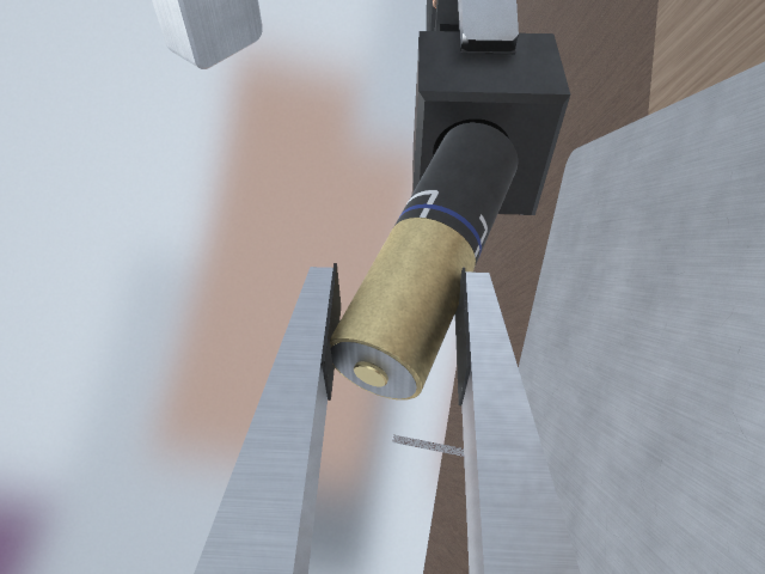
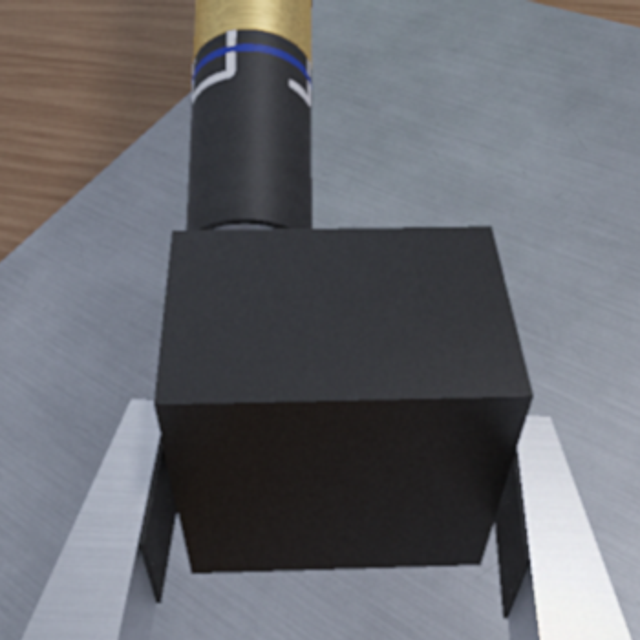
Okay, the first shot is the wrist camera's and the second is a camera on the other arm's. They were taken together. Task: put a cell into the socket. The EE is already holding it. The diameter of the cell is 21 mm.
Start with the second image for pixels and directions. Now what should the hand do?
Tilt the cell's tail end 21 deg further from the camera, pivoting on its tip. Shift the cell 0.0087 m to the right and 0.0006 m nearer to the camera. Then push it straight in.

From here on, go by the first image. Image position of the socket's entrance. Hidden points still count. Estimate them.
(471, 151)

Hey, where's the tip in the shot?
(479, 155)

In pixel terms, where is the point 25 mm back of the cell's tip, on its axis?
(447, 219)

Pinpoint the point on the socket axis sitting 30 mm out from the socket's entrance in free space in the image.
(477, 225)

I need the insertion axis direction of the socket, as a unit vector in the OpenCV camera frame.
[0.04, -0.79, 0.62]

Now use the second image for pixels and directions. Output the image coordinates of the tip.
(249, 254)

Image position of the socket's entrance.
(303, 305)

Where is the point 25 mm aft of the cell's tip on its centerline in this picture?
(251, 125)

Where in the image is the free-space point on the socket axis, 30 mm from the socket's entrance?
(299, 188)

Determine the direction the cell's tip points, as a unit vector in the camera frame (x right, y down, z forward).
[0.01, 0.96, -0.29]

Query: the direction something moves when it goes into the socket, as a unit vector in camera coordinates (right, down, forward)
[0.04, 0.79, -0.61]

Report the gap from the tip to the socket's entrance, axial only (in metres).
0.0128

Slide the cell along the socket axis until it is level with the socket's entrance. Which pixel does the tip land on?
(248, 308)

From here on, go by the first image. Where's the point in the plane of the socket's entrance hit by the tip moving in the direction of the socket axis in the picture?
(476, 126)
